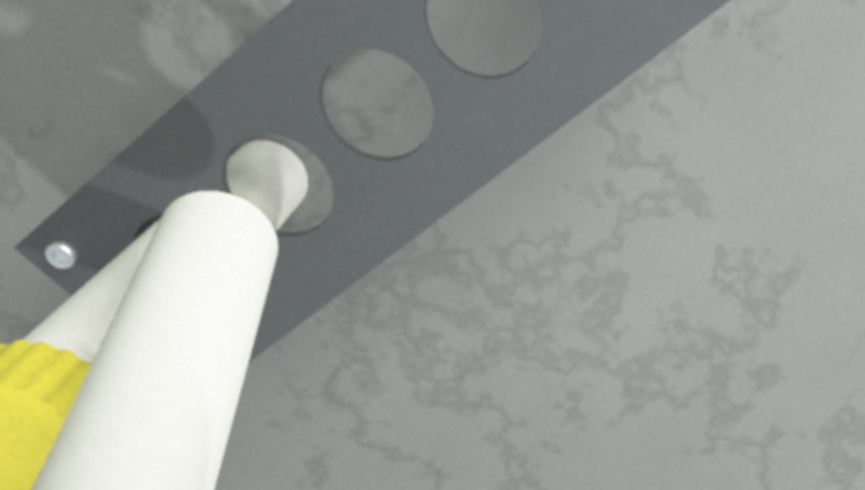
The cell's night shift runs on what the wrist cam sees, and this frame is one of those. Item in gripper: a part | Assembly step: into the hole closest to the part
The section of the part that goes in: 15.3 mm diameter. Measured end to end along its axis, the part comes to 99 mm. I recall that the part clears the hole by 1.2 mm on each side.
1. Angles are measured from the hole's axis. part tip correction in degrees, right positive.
9
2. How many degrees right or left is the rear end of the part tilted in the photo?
9° right.
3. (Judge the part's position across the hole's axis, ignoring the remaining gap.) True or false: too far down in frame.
False
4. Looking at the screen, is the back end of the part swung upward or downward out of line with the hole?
downward
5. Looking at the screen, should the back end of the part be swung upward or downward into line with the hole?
upward
